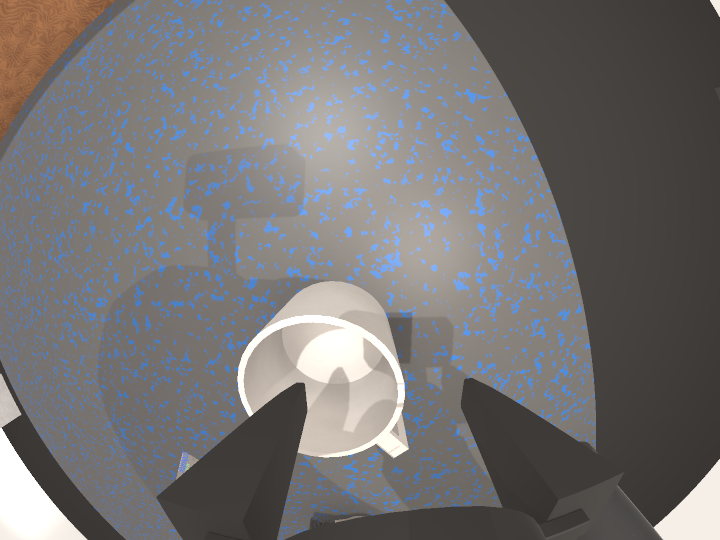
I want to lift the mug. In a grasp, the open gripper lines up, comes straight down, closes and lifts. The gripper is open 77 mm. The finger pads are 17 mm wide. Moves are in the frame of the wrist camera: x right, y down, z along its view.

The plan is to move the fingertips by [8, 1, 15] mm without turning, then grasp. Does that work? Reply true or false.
true

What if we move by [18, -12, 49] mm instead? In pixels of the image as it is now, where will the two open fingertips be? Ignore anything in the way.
[346, 348] and [465, 344]

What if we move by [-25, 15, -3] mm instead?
[259, 421] and [413, 424]
